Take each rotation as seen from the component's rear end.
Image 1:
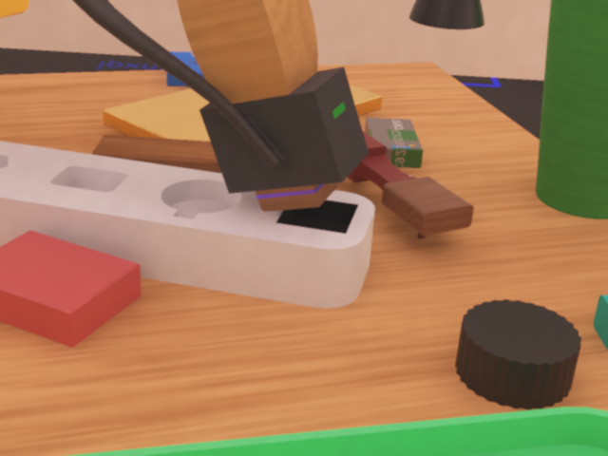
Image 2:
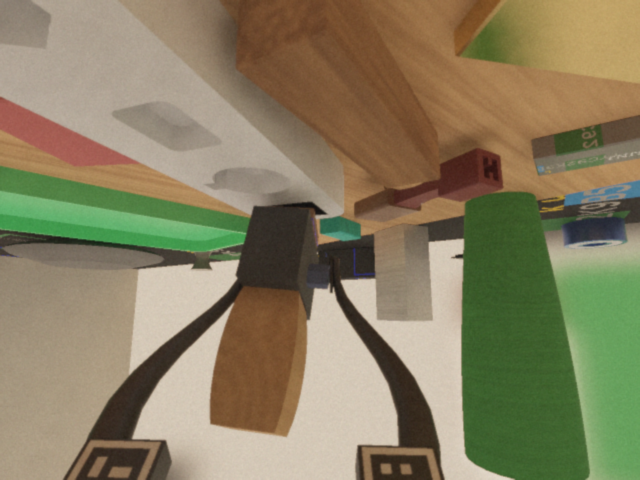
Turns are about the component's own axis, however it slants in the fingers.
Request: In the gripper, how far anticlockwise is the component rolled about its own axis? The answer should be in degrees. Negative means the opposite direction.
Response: 5
